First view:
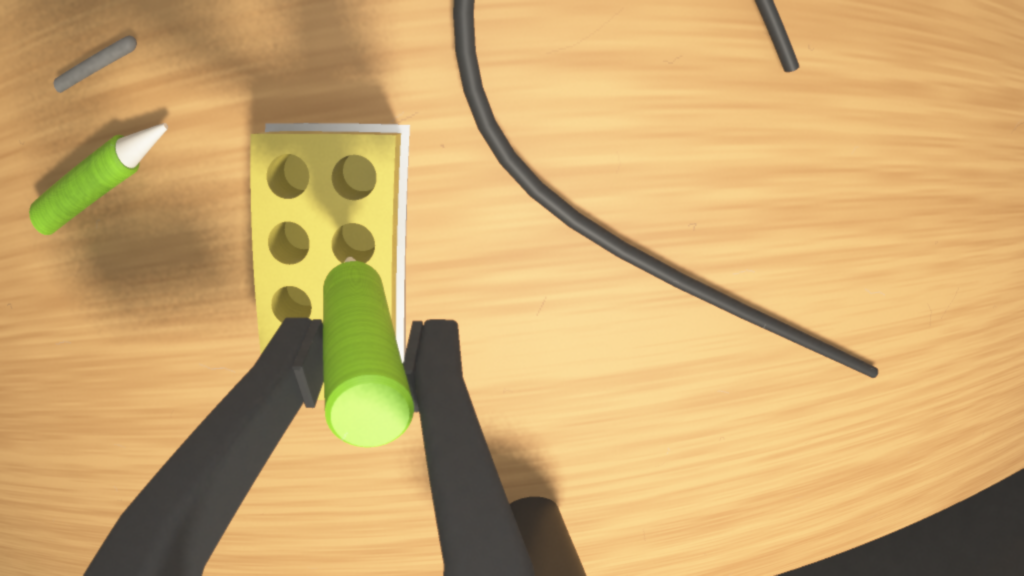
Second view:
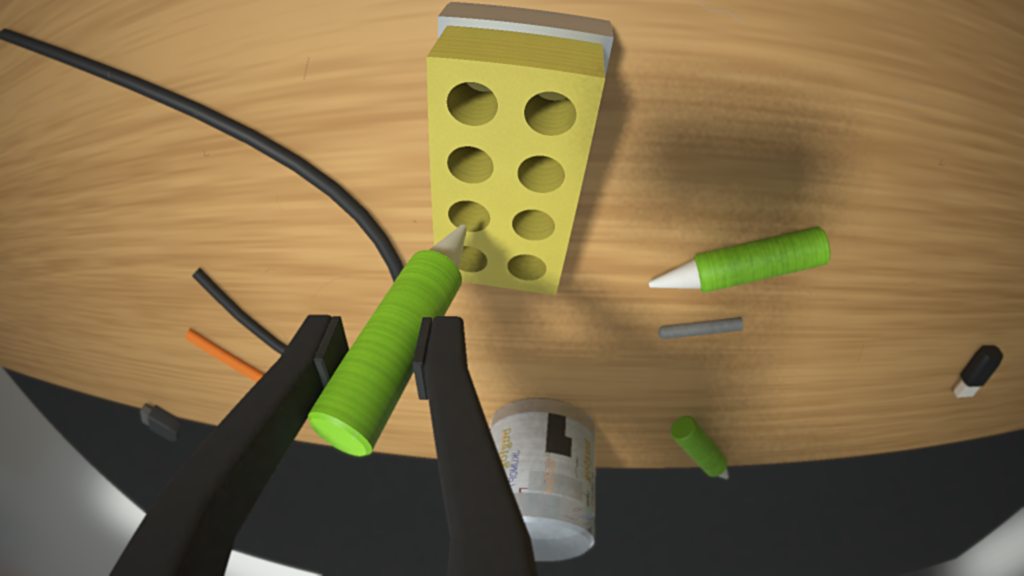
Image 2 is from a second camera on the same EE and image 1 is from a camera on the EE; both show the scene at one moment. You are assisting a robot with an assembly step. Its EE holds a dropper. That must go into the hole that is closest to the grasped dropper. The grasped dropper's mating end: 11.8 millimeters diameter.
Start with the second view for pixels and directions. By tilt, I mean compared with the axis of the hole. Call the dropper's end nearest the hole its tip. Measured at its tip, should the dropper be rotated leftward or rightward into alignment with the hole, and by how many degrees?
Leftward, 12°
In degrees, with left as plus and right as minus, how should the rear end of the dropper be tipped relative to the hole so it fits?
-12°
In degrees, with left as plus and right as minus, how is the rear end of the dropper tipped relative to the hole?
+12°
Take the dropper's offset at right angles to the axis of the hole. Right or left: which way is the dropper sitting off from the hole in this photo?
left
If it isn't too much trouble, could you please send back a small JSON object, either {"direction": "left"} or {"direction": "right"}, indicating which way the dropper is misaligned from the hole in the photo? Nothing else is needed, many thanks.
{"direction": "left"}
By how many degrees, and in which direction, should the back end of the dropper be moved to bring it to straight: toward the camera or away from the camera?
4°, away from the camera
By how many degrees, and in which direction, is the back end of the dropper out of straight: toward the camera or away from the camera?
4°, toward the camera
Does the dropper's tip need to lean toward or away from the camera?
It needs to lean toward the camera.
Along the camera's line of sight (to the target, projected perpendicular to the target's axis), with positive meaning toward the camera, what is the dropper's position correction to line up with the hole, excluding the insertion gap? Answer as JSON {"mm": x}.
{"mm": -3}
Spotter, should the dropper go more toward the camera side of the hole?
No
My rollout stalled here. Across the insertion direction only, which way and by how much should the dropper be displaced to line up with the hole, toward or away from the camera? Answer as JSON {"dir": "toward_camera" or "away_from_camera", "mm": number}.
{"dir": "away_from_camera", "mm": 3}
